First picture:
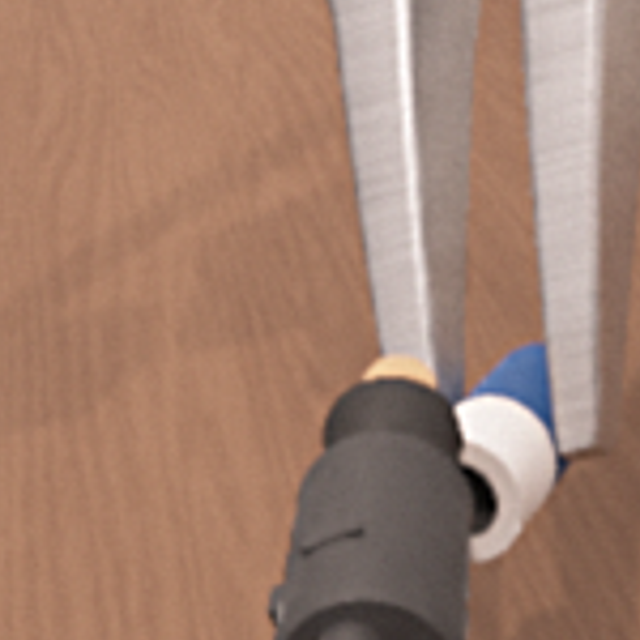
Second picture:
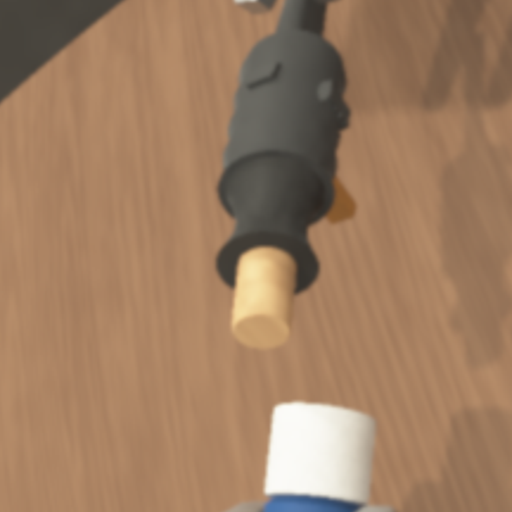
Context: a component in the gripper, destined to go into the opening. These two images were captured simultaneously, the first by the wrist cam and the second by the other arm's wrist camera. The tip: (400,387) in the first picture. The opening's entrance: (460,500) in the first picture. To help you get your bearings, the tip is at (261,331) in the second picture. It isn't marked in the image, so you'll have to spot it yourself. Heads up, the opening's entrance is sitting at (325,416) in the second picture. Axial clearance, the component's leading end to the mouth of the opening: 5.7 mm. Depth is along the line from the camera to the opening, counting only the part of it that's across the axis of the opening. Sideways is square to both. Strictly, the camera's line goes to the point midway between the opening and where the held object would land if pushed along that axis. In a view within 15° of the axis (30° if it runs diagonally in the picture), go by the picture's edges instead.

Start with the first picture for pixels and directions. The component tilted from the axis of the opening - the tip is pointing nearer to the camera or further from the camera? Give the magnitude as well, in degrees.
further, 7°
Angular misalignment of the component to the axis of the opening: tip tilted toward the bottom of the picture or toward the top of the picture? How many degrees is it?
up, 19°
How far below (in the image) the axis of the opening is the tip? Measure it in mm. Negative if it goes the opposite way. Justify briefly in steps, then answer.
Tip at (400,387), opening at (460,500)
Gap along the axis ≈ 5.7 mm
Pushed straight in, it lands at (426,362)
Its miss has a component of 119.1 px toward the top of the picture
Scale that way ≈ 11.66 px/mm
Offset = 119.1 / 11.66 = 10.2 mm
=> -10.2
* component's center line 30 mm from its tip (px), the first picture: (374,609)
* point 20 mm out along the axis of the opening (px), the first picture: (370,608)
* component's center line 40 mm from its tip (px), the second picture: (296,55)
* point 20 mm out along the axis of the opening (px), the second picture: (351,240)
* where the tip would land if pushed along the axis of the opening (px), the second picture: (253,388)
